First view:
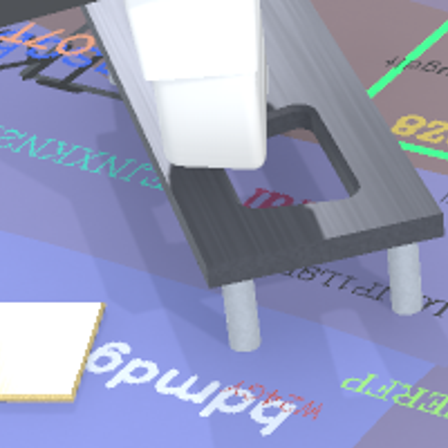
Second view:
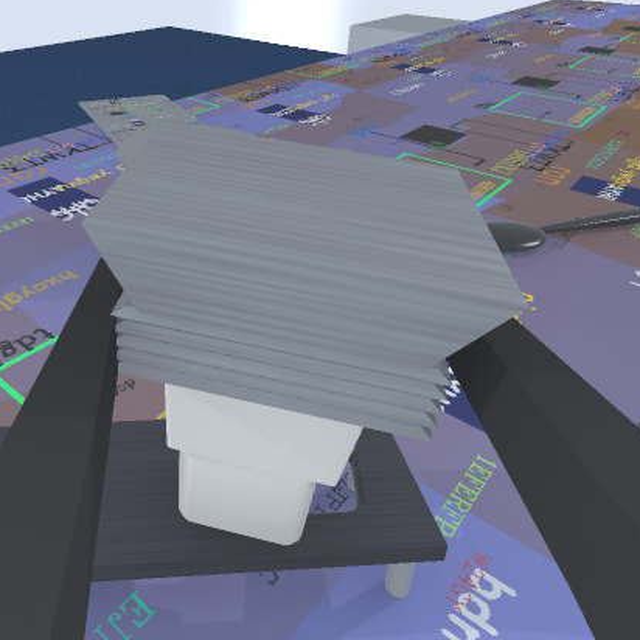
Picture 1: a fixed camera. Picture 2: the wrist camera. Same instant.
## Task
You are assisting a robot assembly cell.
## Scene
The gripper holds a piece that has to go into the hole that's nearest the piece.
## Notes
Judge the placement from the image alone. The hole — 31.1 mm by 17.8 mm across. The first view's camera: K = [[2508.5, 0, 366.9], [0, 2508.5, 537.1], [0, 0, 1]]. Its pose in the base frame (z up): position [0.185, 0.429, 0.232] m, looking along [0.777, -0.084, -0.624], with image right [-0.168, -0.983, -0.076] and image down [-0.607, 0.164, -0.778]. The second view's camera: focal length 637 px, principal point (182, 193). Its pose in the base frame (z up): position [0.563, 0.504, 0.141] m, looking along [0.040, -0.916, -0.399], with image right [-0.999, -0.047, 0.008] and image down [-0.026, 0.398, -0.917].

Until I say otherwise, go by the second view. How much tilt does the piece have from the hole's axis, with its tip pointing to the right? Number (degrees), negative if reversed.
-5
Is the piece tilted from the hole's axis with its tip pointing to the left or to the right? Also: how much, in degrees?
5° left
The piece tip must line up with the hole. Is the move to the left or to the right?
right
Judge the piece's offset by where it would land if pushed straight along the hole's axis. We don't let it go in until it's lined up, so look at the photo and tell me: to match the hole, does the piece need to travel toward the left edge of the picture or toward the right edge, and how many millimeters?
Toward the right edge, 10.7 mm
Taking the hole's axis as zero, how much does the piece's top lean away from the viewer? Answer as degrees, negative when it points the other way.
0
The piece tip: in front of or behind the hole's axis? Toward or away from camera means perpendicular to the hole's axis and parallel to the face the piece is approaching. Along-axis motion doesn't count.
in front
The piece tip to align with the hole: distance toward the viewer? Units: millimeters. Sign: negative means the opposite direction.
-10.2
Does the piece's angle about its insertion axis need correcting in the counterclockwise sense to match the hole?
Yes.
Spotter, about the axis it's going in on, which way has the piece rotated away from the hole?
Clockwise
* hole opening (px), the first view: (279, 158)
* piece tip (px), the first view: (217, 121)
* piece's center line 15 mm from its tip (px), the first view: (206, 44)
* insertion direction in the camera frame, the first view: [0.08, 0.78, 0.62]
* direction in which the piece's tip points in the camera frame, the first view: [0.08, 0.72, 0.69]
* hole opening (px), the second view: (293, 476)
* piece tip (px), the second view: (241, 500)
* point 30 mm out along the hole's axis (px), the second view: (305, 367)
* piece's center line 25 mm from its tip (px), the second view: (258, 409)
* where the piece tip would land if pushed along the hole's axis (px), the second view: (241, 506)
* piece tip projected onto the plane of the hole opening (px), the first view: (218, 130)
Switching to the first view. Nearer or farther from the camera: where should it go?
nearer
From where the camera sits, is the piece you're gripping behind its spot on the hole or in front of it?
Behind
